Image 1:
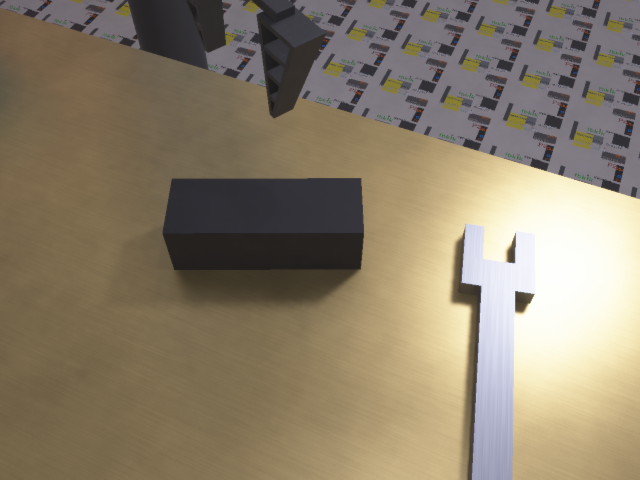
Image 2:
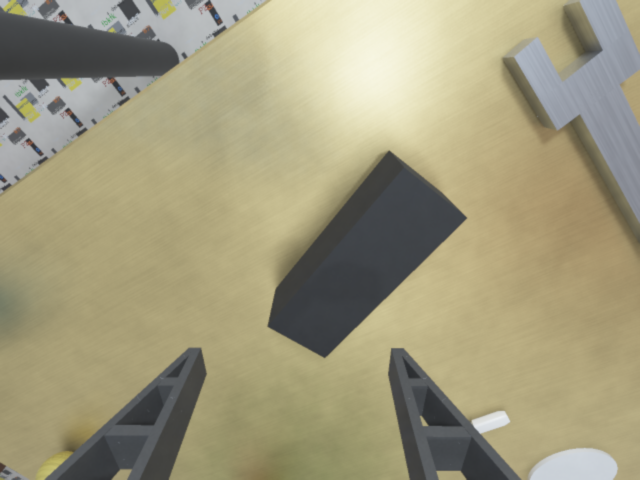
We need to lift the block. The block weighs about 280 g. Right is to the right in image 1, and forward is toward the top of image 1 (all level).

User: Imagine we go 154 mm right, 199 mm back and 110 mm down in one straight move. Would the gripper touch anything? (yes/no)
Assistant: no
